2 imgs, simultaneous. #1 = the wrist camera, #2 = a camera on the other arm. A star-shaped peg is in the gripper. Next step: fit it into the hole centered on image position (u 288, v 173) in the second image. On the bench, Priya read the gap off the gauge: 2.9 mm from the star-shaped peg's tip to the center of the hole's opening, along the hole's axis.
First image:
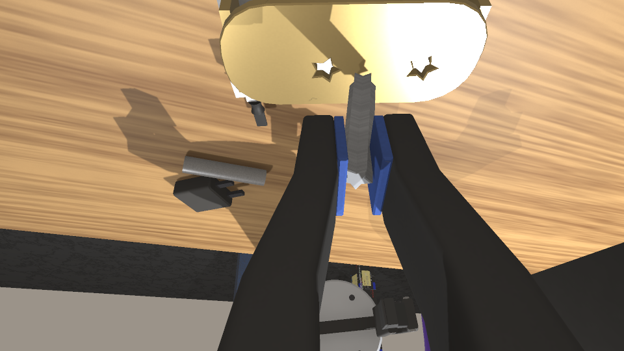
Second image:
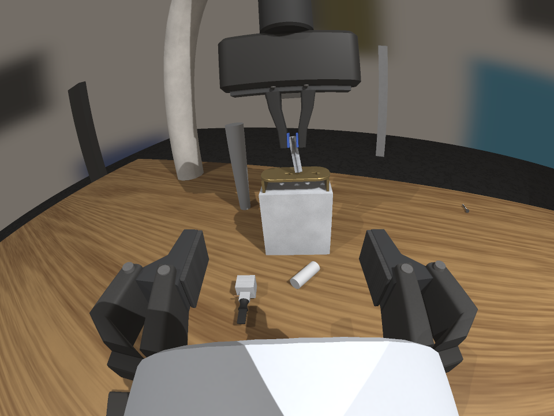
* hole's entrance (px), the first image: (325, 70)
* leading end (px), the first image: (362, 81)
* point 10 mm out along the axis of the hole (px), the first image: (326, 93)
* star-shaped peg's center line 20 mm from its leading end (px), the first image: (359, 123)
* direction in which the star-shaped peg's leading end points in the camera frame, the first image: [0.14, -0.75, 0.64]
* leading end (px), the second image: (298, 172)
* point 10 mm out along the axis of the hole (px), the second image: (287, 165)
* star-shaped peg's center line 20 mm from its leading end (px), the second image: (295, 154)
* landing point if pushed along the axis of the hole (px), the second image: (298, 174)
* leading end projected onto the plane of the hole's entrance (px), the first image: (361, 75)
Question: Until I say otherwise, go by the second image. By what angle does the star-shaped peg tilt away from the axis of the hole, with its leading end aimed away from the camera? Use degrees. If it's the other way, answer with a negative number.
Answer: -8
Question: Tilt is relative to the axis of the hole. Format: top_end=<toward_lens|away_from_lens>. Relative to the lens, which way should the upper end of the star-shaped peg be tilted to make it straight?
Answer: top_end=toward_lens
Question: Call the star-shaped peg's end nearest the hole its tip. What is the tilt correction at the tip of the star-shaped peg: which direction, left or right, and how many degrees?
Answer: Left, 8°
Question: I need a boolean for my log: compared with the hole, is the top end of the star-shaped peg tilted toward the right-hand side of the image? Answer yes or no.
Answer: no
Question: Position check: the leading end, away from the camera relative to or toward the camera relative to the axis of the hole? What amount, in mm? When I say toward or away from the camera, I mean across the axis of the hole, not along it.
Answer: 3 mm toward
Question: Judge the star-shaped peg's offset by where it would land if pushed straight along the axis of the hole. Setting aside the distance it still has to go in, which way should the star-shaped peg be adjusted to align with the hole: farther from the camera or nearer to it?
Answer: Farther
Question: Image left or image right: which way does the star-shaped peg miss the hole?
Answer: Image right
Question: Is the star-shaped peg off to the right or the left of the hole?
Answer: It's off to the right.
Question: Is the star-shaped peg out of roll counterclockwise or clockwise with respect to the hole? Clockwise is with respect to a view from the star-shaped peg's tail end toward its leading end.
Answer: clockwise
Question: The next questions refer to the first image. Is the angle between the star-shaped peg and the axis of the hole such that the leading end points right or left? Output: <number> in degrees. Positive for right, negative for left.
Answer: 7
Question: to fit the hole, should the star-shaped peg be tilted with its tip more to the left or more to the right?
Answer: left
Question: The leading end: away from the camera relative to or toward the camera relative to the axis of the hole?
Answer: away
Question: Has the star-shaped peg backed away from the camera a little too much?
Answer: Yes
